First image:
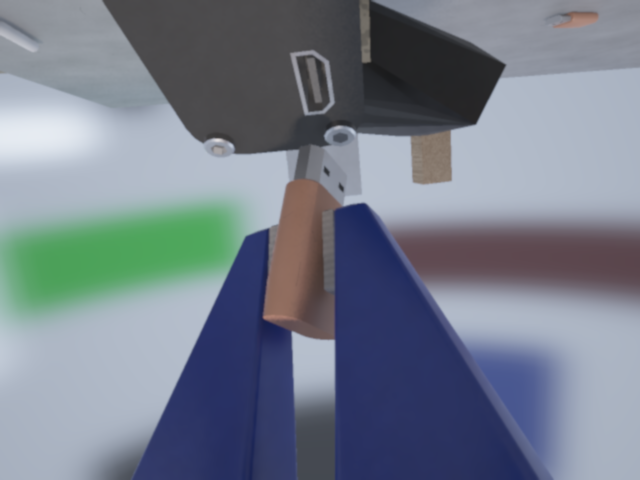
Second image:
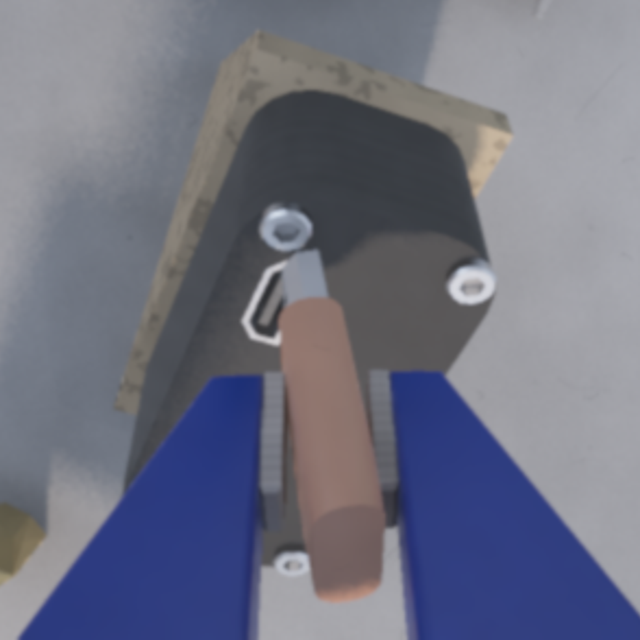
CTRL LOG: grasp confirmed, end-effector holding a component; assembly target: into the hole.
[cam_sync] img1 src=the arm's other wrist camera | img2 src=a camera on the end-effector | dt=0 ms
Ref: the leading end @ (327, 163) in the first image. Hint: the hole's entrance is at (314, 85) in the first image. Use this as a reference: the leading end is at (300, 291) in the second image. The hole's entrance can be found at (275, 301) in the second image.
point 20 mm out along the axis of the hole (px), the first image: (317, 175)
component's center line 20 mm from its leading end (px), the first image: (313, 253)
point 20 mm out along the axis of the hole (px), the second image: (271, 418)
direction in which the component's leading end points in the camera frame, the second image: [-0.15, -0.59, 0.79]
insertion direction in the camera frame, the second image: [-0.02, -0.54, 0.84]
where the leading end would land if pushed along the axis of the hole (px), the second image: (301, 239)
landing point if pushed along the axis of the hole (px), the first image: (325, 125)

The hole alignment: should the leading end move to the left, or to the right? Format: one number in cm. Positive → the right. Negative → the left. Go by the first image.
-0.19

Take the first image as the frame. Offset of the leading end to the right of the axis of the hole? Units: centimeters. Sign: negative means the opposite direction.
0.19

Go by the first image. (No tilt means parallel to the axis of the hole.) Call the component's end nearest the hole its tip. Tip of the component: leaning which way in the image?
Right

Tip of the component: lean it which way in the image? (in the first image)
Left

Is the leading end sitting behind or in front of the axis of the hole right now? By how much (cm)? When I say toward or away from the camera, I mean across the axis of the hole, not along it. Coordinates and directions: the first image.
1.17 cm behind

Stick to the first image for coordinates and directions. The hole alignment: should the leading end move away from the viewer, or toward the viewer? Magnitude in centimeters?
1.17 cm toward

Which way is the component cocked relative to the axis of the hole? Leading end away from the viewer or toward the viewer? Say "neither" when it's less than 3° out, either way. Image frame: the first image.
neither

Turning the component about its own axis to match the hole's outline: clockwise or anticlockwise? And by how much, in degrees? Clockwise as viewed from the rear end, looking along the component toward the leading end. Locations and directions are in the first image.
23° clockwise
